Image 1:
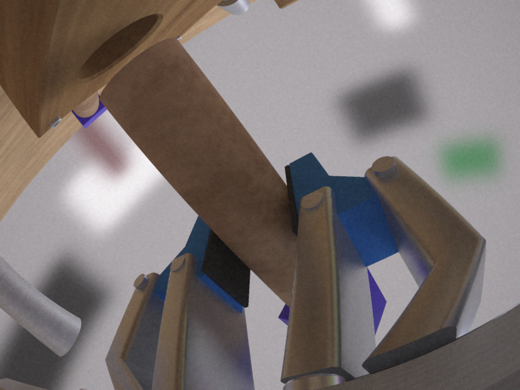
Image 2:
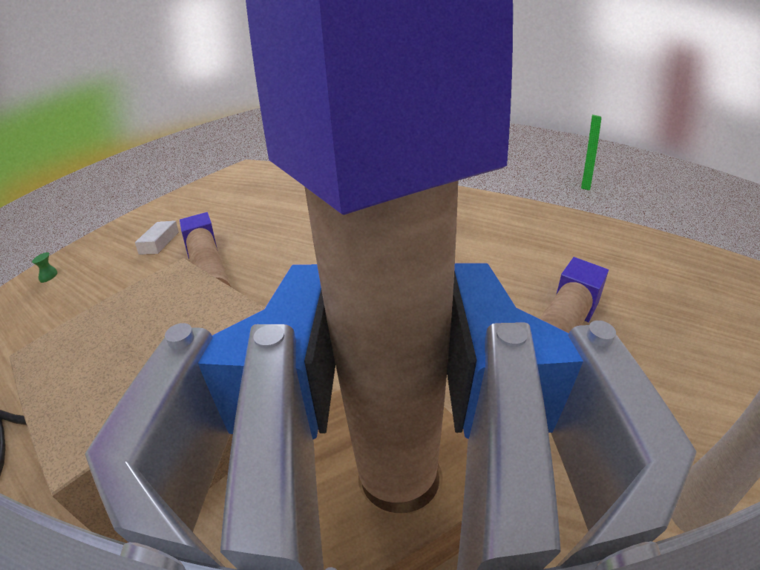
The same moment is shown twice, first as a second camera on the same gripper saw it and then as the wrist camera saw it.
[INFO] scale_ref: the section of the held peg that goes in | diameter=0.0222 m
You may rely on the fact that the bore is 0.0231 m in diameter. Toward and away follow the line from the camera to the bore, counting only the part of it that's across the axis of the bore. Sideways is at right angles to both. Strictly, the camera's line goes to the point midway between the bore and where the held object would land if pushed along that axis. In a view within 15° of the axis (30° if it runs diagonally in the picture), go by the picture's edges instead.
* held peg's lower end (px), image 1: [138, 69]
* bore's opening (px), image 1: [119, 49]
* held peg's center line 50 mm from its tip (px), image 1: [263, 223]
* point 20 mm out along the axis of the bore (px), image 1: [169, 113]
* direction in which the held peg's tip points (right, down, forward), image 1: [-0.56, -0.72, -0.41]
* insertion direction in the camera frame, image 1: [-0.54, -0.71, -0.46]
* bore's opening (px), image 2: [400, 477]
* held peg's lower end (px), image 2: [397, 467]
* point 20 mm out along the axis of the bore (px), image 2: [402, 440]
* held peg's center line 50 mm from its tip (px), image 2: [390, 341]
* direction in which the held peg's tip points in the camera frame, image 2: [0.06, 0.81, 0.59]
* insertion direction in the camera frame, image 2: [0.02, 0.84, 0.55]
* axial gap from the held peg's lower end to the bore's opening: 7.1 mm
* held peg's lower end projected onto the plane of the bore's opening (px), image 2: [397, 479]
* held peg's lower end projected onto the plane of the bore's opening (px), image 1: [121, 46]
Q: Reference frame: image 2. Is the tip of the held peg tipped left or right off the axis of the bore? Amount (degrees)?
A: right, 2°
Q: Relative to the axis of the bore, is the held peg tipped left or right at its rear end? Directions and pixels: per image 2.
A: left
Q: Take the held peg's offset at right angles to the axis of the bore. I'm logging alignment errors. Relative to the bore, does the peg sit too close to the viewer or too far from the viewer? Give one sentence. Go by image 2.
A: It sits too close to the viewer.
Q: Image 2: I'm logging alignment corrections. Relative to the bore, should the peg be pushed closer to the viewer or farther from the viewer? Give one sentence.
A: It should be pushed farther from the viewer.
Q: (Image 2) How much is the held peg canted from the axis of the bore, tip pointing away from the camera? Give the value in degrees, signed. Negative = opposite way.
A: 3
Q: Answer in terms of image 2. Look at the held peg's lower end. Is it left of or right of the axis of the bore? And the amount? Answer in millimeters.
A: left, 0.9 mm
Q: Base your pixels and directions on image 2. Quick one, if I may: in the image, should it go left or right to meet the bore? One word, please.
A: right
